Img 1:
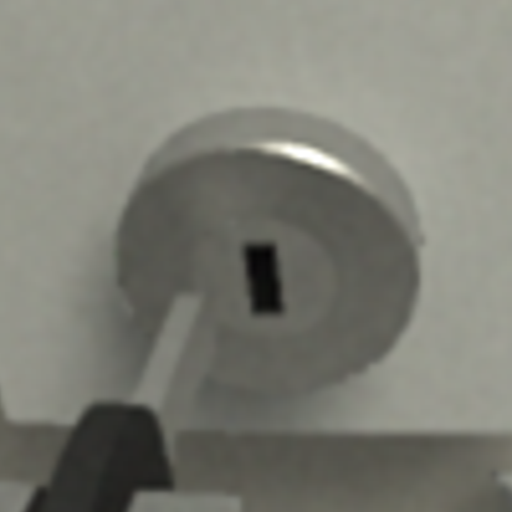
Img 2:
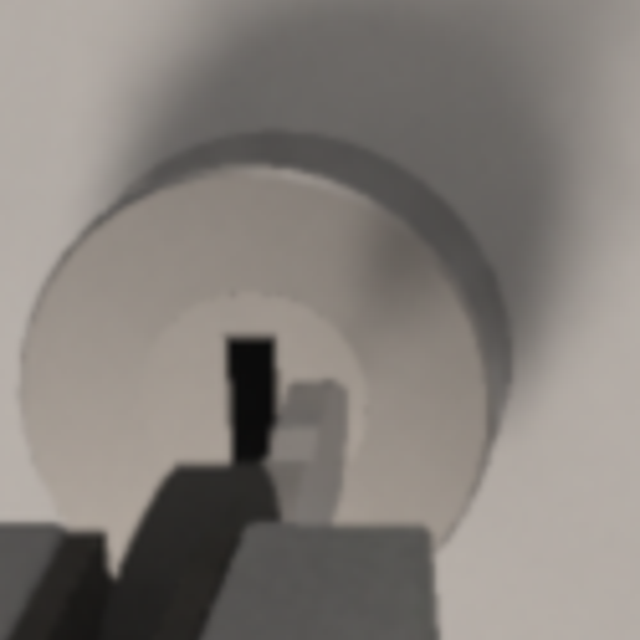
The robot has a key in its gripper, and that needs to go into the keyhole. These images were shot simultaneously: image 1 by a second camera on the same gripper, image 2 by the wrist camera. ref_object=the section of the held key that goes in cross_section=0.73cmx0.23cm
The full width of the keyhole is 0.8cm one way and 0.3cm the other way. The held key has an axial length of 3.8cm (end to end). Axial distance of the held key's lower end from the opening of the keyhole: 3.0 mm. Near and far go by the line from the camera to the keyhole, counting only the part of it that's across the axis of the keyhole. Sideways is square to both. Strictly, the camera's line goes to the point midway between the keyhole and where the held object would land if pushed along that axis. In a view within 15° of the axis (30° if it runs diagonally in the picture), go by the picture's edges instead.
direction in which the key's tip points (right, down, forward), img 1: [0.09, -0.42, 0.90]

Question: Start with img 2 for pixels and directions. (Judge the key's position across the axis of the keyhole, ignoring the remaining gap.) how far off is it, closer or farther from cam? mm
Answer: closer, 3.5 mm

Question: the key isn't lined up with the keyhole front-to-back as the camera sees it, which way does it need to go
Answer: back, away from the camera
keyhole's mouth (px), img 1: (263, 279)
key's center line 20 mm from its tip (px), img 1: (144, 462)

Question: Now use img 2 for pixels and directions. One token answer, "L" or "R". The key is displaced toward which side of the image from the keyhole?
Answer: R
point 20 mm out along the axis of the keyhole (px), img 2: (134, 590)
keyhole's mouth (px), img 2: (253, 402)
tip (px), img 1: (204, 306)
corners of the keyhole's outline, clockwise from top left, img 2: (224, 335), (276, 335), (283, 467), (231, 468)
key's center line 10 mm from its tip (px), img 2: (290, 498)
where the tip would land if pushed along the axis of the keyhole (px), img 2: (339, 386)
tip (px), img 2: (327, 409)
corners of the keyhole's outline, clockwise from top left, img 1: (242, 242), (276, 242), (284, 314), (251, 314)
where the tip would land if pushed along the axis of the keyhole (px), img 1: (210, 287)
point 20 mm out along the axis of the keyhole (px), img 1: (229, 431)

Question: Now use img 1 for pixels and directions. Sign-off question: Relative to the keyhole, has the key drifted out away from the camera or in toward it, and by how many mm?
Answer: Out away from the camera, 2.5 mm

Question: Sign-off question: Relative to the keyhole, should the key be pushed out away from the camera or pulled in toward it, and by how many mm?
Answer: In toward the camera, 2.5 mm
